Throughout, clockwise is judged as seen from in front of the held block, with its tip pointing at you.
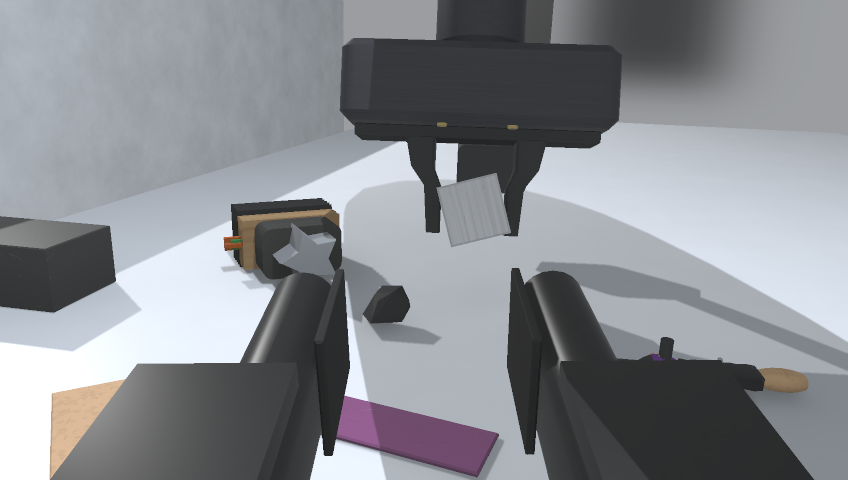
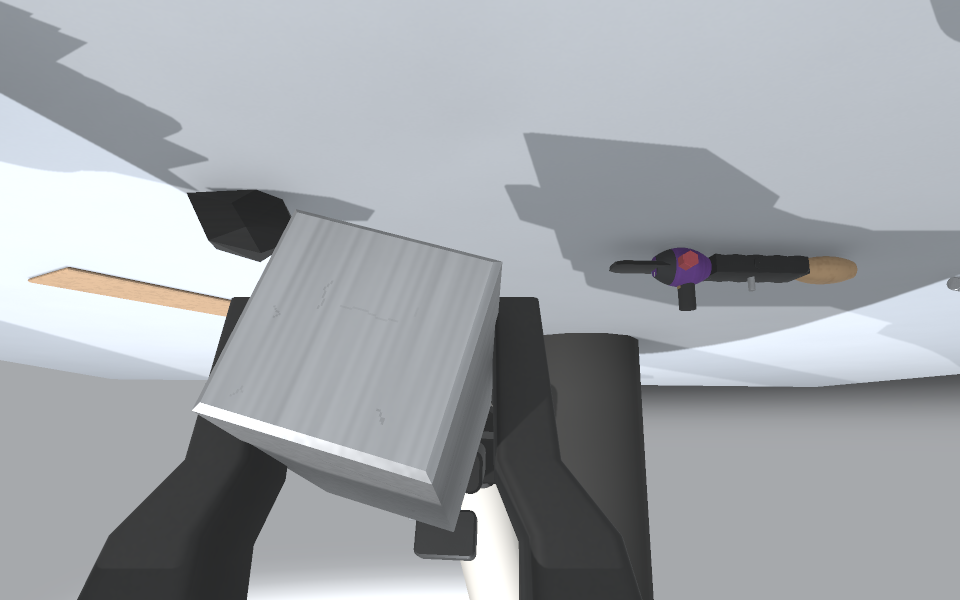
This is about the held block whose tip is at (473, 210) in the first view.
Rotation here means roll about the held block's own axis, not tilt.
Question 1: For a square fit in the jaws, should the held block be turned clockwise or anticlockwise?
clockwise

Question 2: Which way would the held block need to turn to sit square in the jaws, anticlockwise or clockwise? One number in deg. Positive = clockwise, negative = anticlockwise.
16
